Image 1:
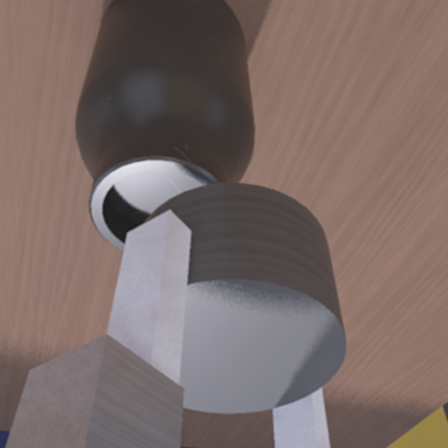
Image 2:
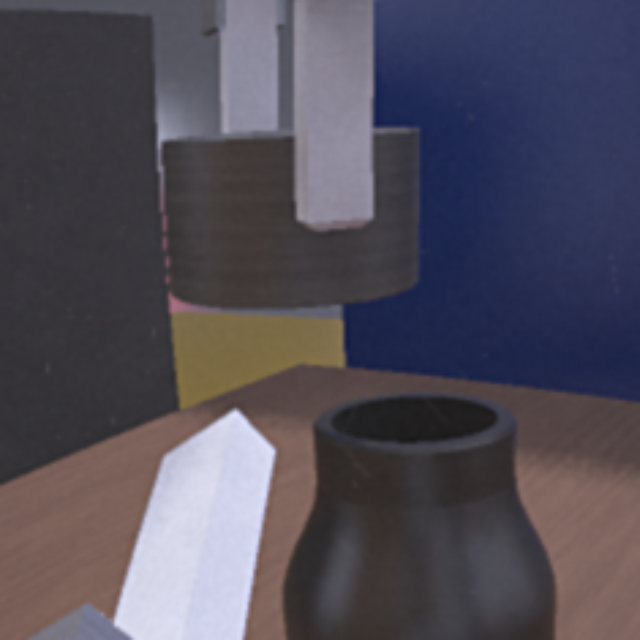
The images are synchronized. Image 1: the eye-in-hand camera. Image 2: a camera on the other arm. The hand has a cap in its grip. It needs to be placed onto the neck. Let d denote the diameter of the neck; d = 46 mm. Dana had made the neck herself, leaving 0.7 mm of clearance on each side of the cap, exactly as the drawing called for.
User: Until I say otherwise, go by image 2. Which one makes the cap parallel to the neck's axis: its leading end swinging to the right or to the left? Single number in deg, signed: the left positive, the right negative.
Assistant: -1.2

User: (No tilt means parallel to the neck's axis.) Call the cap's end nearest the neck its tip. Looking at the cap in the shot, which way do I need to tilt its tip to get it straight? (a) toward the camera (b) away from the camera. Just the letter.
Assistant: a

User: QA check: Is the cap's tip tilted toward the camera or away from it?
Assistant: The tip is tilted 3.4° away from the camera.

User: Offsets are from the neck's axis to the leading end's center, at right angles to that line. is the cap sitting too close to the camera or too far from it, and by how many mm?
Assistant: too close to the camera, 8 mm
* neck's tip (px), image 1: (161, 215)
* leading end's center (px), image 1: (232, 259)
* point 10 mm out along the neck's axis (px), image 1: (159, 237)
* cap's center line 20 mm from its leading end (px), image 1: (232, 318)
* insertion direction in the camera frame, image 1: [-0.06, -0.75, 0.66]
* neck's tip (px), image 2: (414, 417)
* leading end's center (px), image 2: (293, 282)
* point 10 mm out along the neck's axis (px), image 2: (413, 374)
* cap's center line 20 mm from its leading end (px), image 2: (291, 186)
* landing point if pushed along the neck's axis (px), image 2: (303, 434)
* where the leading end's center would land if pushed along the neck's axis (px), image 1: (228, 180)

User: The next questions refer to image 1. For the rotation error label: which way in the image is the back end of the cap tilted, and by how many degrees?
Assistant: Left, 2.2°

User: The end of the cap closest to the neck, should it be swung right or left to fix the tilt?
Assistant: It should be swung left.
